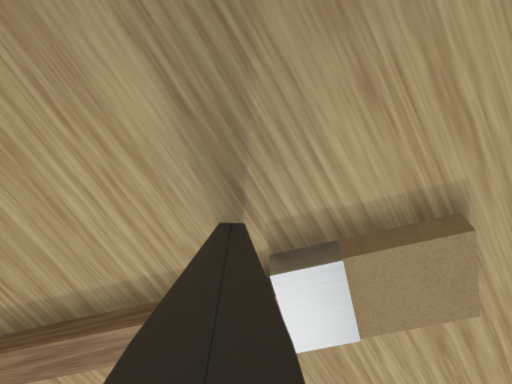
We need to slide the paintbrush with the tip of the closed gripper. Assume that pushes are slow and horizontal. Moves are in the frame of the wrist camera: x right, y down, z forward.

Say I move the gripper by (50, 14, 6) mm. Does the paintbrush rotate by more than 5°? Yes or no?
Yes

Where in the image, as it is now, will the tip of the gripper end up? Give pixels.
(366, 271)

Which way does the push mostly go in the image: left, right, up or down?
right

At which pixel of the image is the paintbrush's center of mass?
(257, 309)

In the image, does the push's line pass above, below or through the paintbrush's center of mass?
Above it
